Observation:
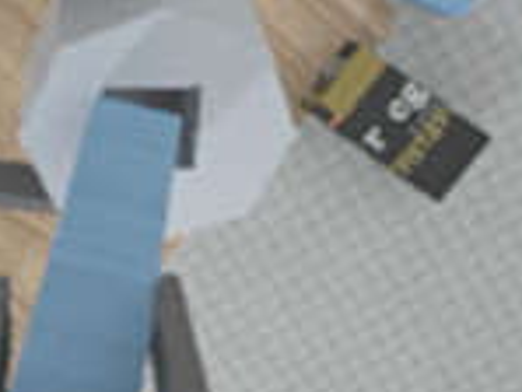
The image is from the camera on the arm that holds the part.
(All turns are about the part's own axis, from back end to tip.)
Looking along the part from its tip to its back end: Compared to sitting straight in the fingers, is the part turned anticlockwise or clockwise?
Anticlockwise
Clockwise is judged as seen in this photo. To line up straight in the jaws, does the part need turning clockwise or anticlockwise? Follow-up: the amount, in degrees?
12 deg anticlockwise
